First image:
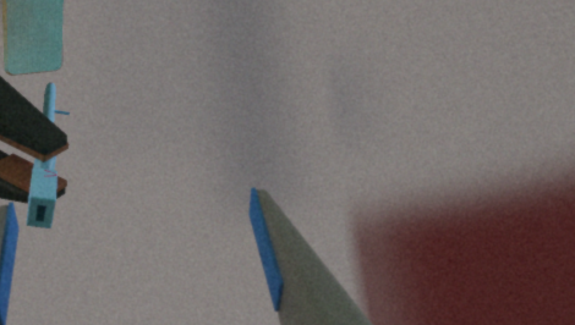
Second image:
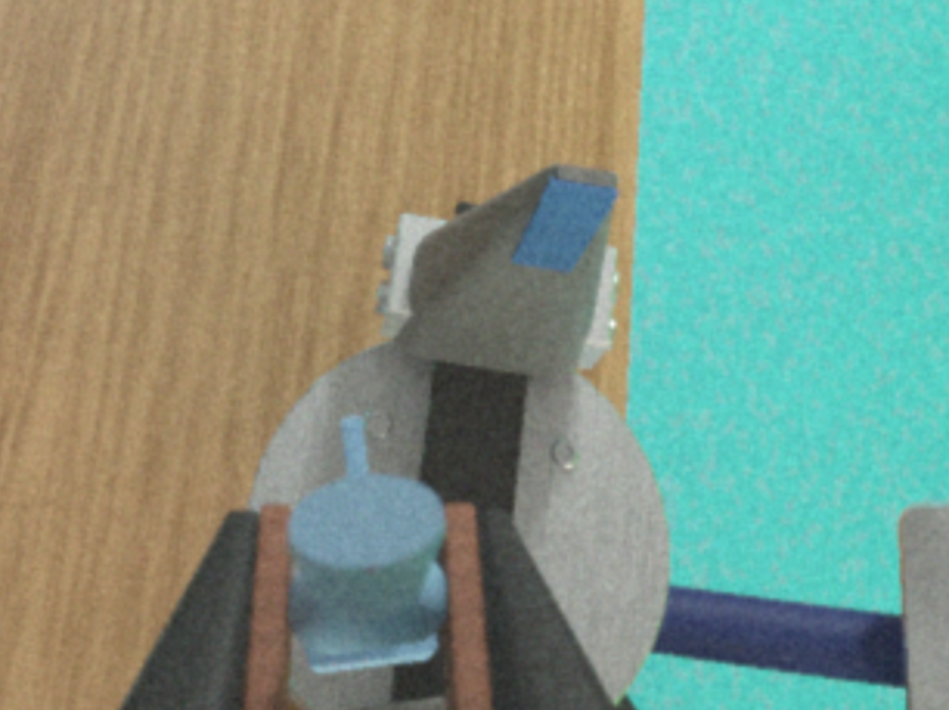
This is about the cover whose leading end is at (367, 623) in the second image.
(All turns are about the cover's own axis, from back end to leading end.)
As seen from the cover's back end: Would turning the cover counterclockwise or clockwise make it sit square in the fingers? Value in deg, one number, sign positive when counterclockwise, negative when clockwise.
-7
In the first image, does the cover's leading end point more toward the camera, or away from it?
Toward
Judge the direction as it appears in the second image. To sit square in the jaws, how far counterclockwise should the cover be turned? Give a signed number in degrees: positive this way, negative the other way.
-7
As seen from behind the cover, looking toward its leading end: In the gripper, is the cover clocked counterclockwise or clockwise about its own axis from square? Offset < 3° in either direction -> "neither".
Counterclockwise
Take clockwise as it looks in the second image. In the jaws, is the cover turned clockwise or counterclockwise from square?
Counterclockwise
